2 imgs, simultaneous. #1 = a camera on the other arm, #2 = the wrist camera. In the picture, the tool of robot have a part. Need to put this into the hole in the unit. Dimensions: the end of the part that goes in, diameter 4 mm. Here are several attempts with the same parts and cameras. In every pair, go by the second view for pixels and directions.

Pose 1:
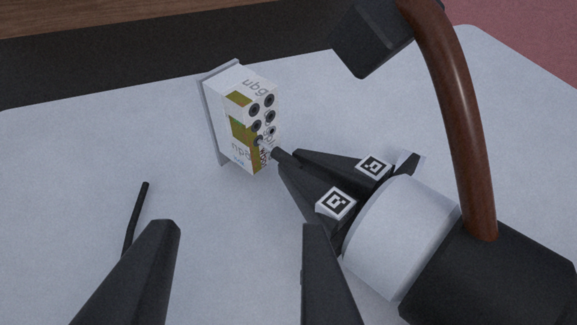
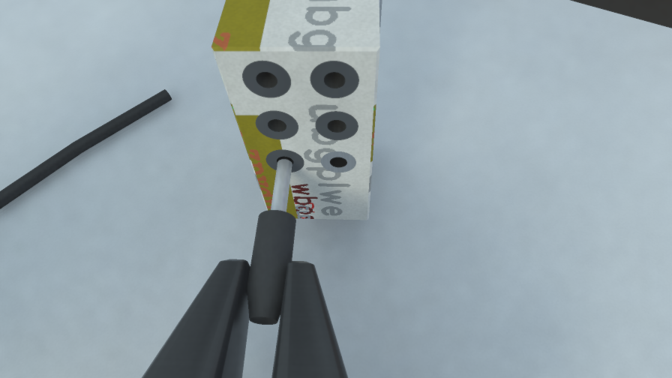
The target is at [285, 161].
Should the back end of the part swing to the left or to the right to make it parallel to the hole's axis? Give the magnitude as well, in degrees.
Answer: 0°
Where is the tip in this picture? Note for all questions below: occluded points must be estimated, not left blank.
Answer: [285, 161]
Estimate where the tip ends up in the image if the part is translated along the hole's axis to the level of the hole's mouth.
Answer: [285, 161]

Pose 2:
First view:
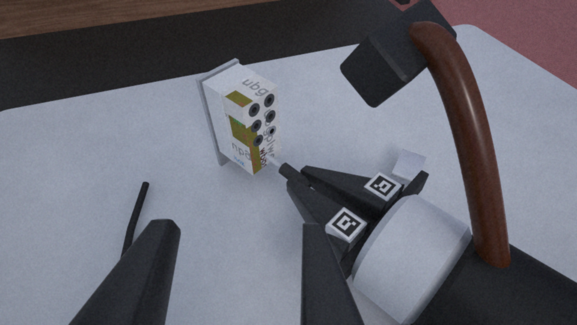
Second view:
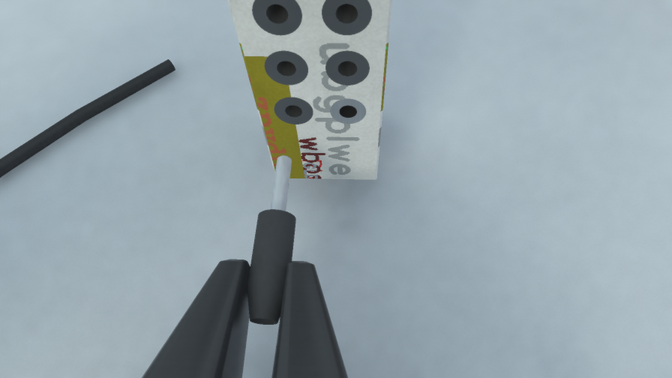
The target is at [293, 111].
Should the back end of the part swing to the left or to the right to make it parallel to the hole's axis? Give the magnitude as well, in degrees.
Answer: 0°
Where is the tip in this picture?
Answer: [284, 158]
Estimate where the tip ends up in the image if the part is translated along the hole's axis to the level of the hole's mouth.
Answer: [288, 128]
